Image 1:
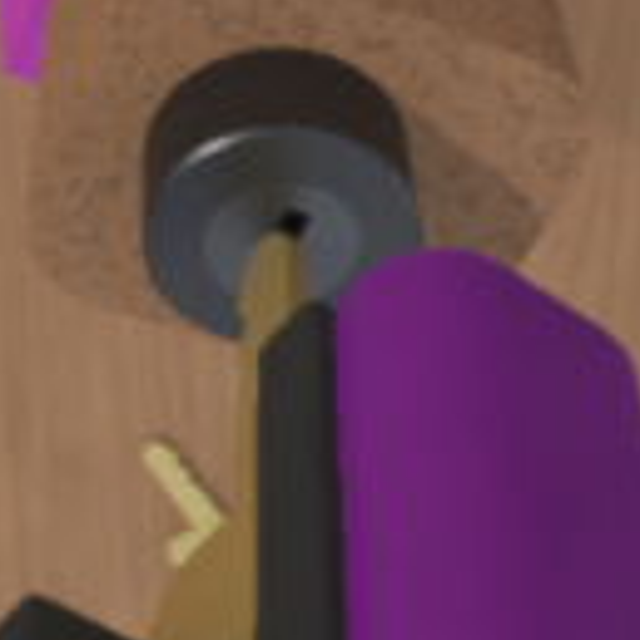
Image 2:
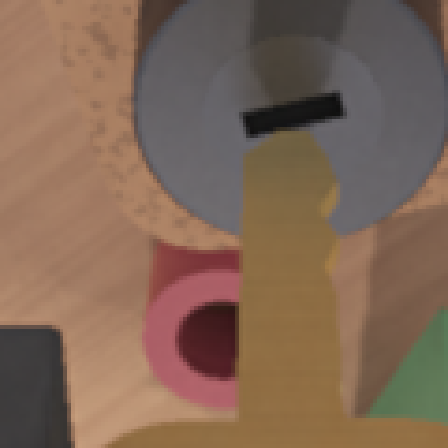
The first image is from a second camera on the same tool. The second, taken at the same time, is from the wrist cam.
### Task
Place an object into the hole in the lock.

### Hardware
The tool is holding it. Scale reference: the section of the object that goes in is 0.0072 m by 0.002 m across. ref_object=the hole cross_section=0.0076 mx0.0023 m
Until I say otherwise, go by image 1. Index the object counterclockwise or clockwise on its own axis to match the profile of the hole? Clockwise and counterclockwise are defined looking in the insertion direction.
Counterclockwise
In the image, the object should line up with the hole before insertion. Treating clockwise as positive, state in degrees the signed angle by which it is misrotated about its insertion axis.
+13.5°
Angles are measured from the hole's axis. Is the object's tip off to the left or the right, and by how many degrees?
The right, 2.3°
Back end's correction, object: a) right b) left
a
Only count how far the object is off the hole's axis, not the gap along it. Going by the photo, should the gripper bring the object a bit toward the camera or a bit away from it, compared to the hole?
A bit away from the camera, 1 mm.
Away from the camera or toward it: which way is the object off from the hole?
toward
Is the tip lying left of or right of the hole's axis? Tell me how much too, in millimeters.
Left, 1 mm
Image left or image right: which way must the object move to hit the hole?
Image right
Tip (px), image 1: [269, 248]
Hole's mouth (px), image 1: [282, 245]
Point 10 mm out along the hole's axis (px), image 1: [288, 321]
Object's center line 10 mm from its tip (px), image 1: [269, 321]
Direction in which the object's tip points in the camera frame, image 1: [-0.01, -0.65, 0.76]
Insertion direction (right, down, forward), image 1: [-0.05, -0.69, 0.72]
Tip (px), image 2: [293, 141]
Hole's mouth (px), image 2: [293, 114]
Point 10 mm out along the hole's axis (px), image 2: [296, 189]
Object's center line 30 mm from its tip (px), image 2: [295, 424]
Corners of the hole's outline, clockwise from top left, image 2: [239, 112], [339, 90], [347, 116], [247, 138]
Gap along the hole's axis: 1 mm
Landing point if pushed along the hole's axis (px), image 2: [293, 131]
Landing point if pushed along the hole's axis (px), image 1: [268, 237]
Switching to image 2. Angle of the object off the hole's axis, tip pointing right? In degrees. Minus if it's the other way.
1.2
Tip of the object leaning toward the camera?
Yes
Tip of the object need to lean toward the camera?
No
